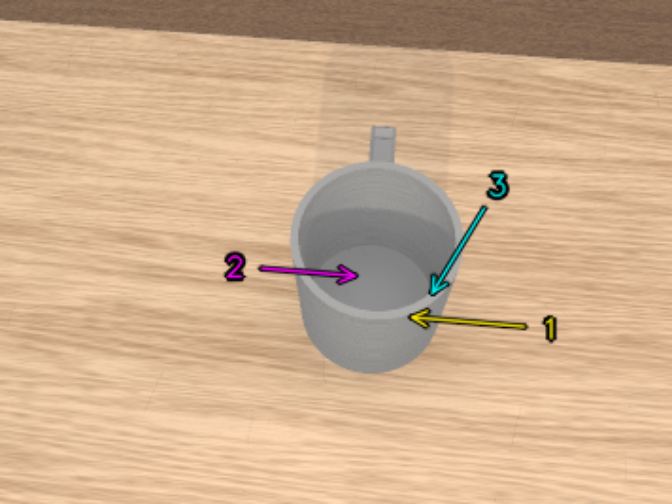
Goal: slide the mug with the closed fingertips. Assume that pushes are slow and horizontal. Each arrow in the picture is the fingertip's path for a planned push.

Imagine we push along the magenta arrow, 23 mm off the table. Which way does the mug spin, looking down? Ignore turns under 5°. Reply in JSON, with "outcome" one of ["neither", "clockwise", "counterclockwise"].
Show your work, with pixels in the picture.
The push goes from (261, 268) to (354, 275).
In the picture, it goes mostly right.
The center of mass is at (373, 267). Projected to the push's height, it's at (372, 278).
The push's line passes through the center of mass.
Pushing right, through the center of mass, slides it with almost no turn.
Answer: {"outcome": "neither"}
